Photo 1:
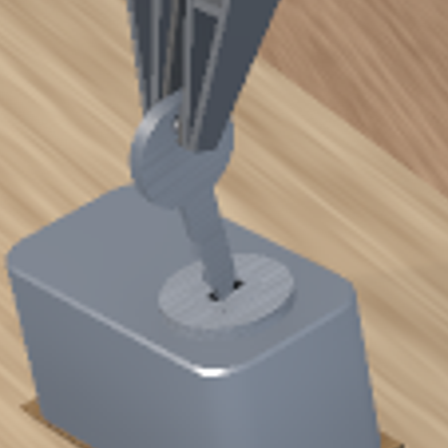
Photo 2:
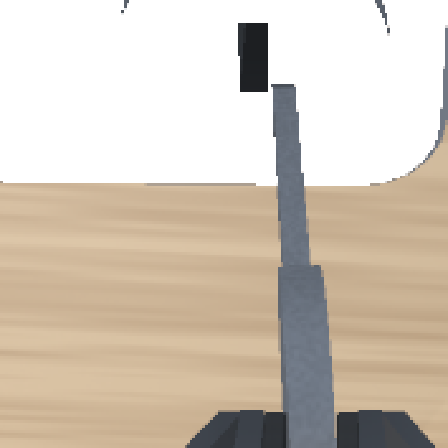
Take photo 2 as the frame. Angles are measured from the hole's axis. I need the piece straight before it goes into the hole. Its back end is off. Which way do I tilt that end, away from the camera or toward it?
Toward the camera.
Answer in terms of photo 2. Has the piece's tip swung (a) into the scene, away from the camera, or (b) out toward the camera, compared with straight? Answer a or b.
b
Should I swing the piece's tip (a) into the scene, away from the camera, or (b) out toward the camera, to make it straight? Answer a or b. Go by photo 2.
a
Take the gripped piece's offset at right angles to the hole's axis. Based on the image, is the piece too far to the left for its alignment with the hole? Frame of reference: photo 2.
No
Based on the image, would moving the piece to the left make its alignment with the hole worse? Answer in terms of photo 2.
No
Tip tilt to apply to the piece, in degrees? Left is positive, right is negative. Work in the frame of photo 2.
-5°
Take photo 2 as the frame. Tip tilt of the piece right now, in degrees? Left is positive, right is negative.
+5°
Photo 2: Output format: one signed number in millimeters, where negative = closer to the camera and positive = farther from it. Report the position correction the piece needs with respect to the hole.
-2.5
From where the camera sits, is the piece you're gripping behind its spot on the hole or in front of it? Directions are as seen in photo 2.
Behind
